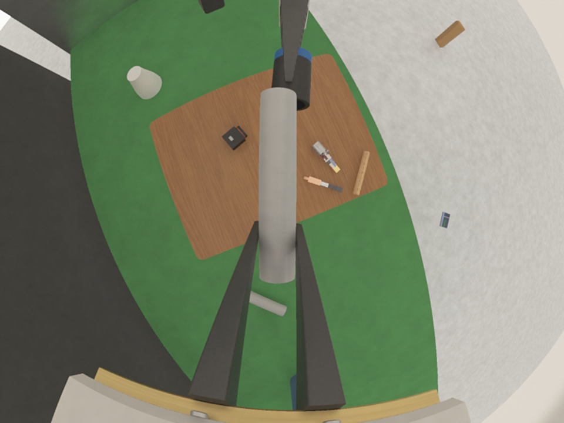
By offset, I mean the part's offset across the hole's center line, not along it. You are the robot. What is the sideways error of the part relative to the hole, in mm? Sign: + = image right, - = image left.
-7.7 mm
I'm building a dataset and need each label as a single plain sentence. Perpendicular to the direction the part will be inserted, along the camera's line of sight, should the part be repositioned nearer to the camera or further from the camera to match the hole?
It should be repositioned further from the camera.
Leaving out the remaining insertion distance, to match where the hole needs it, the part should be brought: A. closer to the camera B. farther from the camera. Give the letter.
B
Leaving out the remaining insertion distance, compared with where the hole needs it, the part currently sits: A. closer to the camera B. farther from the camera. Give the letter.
A
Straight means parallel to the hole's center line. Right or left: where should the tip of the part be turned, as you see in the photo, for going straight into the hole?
right
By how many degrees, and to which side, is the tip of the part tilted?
4° to the left
